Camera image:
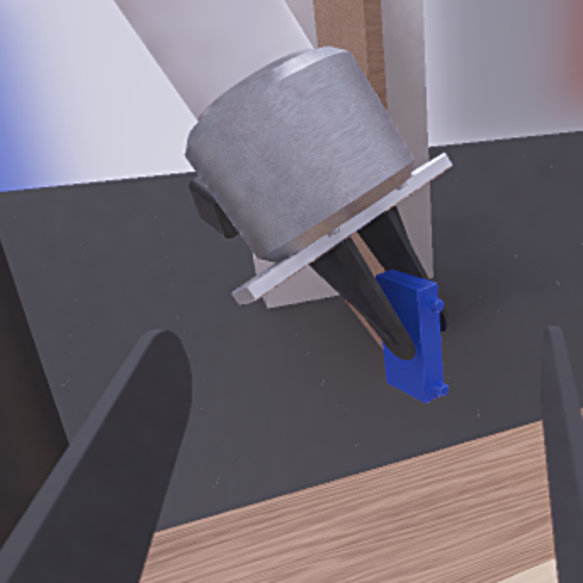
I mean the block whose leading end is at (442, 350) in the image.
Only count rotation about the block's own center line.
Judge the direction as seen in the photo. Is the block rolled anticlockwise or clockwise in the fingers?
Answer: Clockwise

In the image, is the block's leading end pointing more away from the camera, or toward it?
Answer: Toward

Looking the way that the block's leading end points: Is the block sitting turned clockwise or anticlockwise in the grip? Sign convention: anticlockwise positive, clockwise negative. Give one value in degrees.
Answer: 17
